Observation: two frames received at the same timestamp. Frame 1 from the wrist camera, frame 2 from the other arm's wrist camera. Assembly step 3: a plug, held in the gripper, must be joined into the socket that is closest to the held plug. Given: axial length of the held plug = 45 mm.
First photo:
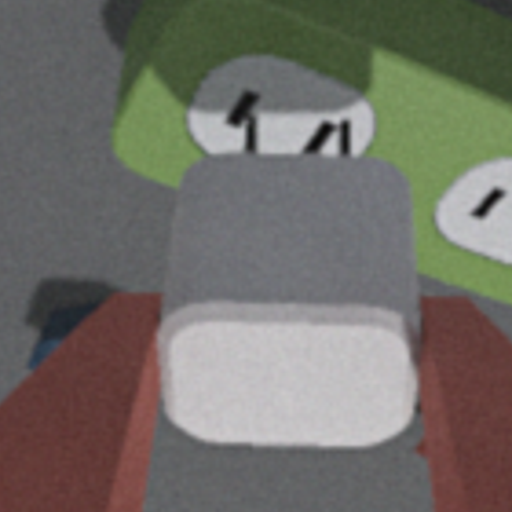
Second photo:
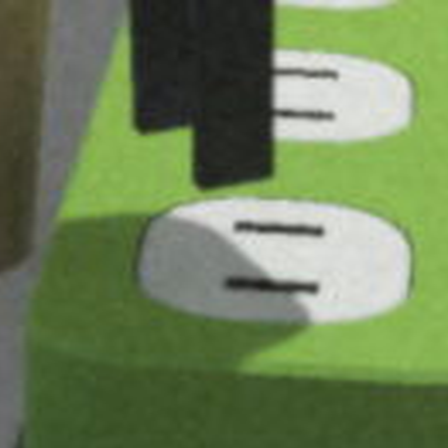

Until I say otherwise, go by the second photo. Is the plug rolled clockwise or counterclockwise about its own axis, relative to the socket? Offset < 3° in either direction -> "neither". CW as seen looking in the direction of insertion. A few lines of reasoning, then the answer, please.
Across its tip, its midline runs from [165, 162] to [239, 149]
Matched to the socket, that would run from [162, 155] to [242, 156]
So it's rolled about 26° counterclockwise
Final answer: Counterclockwise
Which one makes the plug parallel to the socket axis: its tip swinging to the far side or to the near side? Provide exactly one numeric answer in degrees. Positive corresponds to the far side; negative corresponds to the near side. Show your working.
Tip at [202, 156]
10 mm back along its center line: [199, 31]
If it were straight, that would be at [207, 29]
The difference has a component of 2.0 px to the near side
At about 3.79 px/mm, that's 2.0 / 3.79 = 0.5 mm
Its tail end leans asin(0.5 / 10) = 3° that way, so its tip points to the far side
Final answer: -3
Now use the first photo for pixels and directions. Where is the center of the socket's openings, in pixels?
[281, 124]
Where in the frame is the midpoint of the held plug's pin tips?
[298, 133]
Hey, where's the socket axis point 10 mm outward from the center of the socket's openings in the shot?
[280, 171]
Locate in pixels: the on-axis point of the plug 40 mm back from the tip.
[289, 352]
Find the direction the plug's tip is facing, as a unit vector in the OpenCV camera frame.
[0.02, -0.70, 0.71]
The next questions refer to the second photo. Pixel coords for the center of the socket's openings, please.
[275, 256]
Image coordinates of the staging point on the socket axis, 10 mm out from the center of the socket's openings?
[281, 135]
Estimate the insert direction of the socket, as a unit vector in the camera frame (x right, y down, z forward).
[-0.04, 0.84, 0.54]
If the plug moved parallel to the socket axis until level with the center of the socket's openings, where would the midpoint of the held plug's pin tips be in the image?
[199, 253]
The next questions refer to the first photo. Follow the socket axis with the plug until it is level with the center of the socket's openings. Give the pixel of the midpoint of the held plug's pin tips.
[298, 95]
